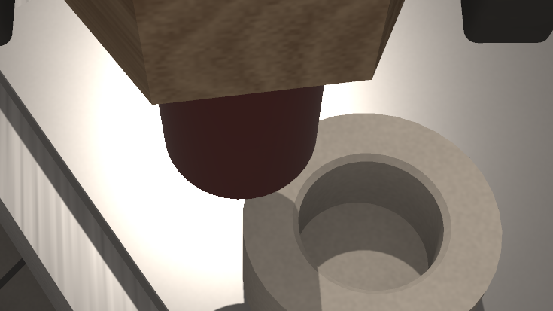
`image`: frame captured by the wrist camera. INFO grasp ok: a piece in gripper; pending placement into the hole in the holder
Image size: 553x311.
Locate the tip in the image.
[240, 129]

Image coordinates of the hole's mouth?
[371, 220]

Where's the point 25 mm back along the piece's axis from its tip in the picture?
[238, 8]

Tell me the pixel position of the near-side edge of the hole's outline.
[366, 287]

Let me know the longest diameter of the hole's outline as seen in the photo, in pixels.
147 px

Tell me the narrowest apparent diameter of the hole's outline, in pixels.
128 px

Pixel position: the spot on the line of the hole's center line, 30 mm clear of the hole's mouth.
[405, 89]

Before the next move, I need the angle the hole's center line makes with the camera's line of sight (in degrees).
28.5 deg

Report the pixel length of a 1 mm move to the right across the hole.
7.5

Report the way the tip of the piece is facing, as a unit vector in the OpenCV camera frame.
[0.00, 0.41, 0.91]

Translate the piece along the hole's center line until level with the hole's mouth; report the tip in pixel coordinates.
[240, 184]

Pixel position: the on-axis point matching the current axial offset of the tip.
[385, 169]

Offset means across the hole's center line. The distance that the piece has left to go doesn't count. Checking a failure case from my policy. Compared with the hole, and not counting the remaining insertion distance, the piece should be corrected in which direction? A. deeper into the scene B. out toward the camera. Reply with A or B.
B

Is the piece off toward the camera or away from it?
away

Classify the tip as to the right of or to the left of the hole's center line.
left

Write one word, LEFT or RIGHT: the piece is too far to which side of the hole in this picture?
LEFT

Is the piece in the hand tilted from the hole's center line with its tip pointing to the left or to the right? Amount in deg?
left, 0.5 deg

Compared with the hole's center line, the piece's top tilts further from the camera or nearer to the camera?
nearer
